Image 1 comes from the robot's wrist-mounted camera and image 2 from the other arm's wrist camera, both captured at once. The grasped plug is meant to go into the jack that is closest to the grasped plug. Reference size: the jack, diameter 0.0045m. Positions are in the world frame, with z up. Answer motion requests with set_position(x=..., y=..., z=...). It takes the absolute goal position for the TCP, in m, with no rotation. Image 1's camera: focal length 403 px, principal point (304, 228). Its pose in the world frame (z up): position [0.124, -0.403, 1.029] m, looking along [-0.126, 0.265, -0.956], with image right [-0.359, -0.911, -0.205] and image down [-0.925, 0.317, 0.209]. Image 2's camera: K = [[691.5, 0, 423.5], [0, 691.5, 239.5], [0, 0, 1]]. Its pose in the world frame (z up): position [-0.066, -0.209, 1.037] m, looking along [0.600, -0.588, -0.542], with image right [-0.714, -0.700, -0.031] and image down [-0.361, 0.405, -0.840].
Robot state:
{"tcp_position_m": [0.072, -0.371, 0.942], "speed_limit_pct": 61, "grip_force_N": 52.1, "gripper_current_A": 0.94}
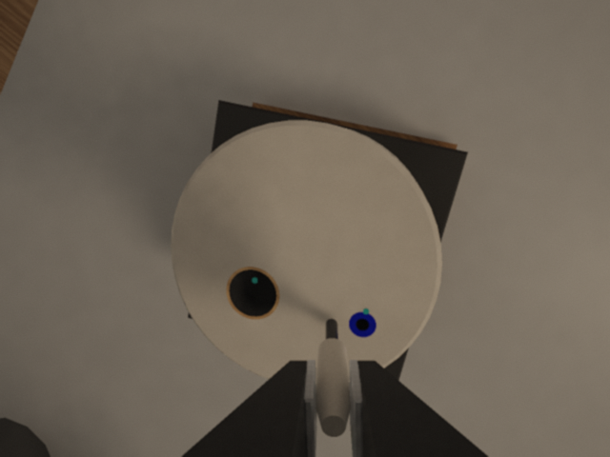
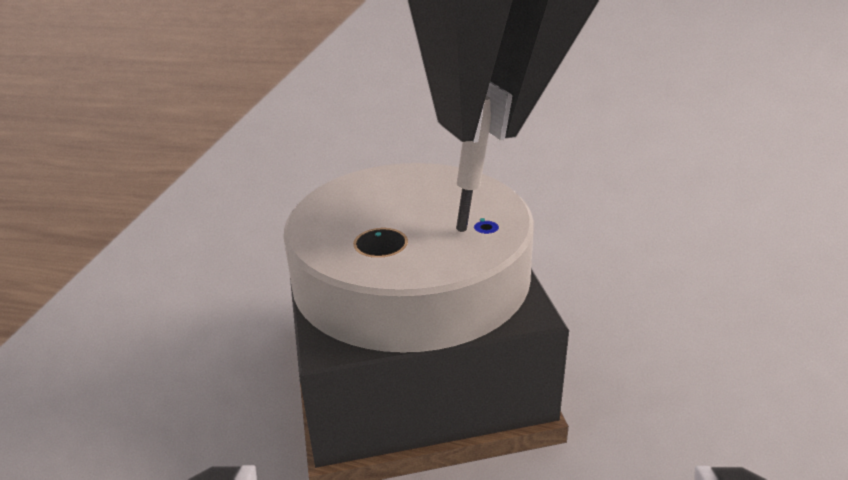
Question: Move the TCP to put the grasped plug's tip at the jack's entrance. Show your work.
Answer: Now at [0.072, -0.371, 0.942]
Move by [-0.004, -0.009, -0.001]
x: 0.072 - 0.004 = 0.068
y: -0.371 - 0.009 = -0.380
z: 0.942 - 0.001 = 0.941
Answer: set_position(x=0.068, y=-0.380, z=0.941)

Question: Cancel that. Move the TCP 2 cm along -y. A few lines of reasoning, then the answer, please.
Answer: Now at [0.072, -0.371, 0.942]
Move by [0.000, -0.020, 0.000]
x: 0.072 + 0.000 = 0.072
y: -0.371 - 0.020 = -0.391
z: 0.942 + 0.000 = 0.942
Answer: set_position(x=0.072, y=-0.391, z=0.942)
